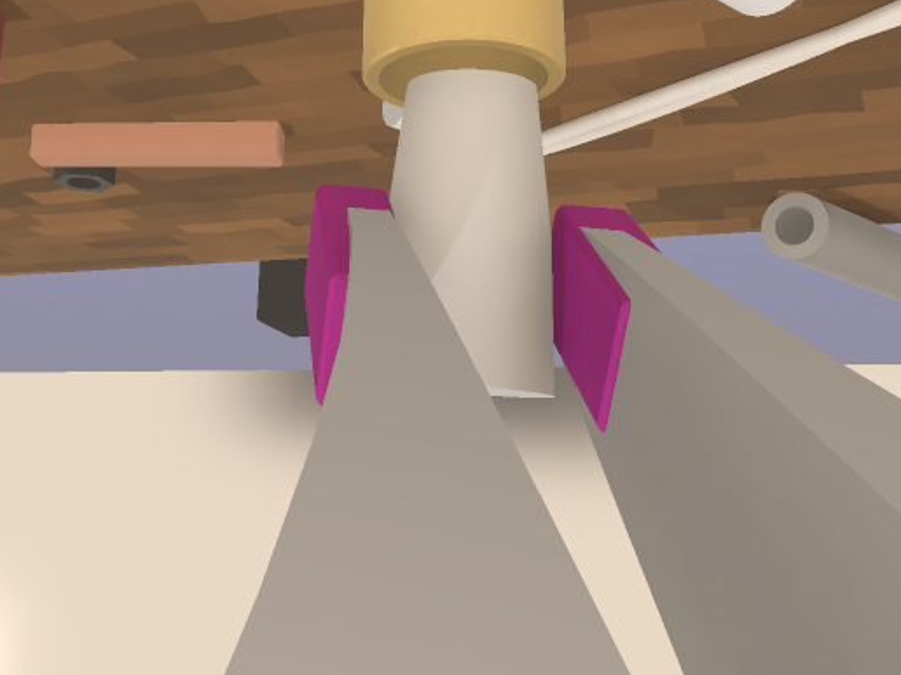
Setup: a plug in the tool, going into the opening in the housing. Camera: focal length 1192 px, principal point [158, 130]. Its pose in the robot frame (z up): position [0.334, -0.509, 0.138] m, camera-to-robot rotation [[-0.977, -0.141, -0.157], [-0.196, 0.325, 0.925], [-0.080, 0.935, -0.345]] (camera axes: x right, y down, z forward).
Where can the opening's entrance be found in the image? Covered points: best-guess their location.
[462, 79]
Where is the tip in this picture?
[471, 87]
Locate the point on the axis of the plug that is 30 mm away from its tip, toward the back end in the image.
[463, 335]
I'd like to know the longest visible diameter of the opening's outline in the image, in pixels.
170 px
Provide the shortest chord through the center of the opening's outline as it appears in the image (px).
64 px
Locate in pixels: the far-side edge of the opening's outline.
[462, 110]
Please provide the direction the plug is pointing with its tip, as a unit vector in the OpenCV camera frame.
[0.09, -0.97, 0.24]
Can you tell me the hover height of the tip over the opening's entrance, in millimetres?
1.0 mm
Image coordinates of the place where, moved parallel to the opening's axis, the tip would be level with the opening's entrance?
[471, 80]
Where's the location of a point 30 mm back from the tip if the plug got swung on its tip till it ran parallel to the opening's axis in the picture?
[473, 332]
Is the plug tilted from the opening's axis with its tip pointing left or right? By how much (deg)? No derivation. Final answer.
Right, 2°
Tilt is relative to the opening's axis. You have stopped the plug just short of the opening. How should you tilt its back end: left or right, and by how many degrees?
Right, 2°
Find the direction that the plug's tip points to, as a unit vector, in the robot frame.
[0.01, -0.11, -0.99]
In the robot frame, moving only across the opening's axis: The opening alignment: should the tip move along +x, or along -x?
+x
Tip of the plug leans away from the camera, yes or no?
No
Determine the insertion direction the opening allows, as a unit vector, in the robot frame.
[0.00, 0.00, -1.00]
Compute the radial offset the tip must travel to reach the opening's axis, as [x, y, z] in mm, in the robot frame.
[1.0, 0.3, 0.0]
